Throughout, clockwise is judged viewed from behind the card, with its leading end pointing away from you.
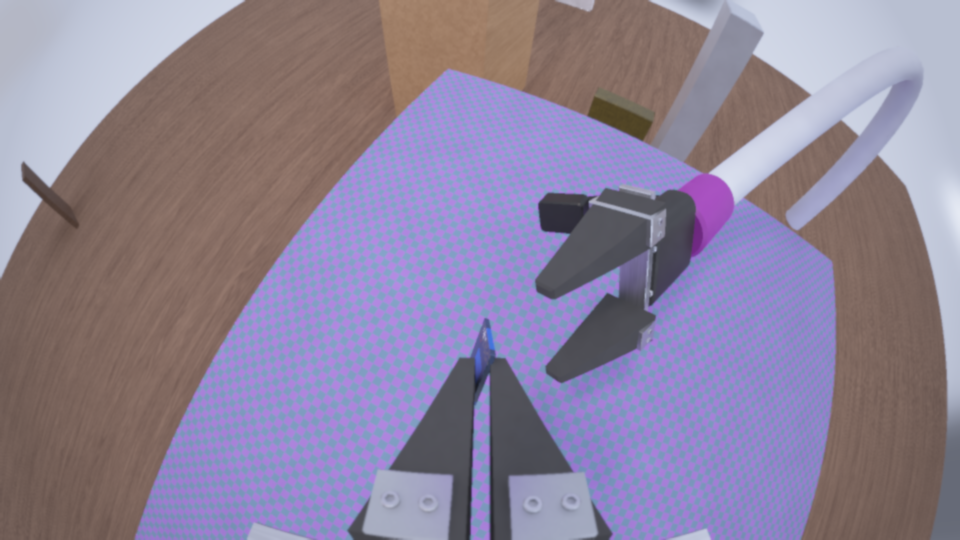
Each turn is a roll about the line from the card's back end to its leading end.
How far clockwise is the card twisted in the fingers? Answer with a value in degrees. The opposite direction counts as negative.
18
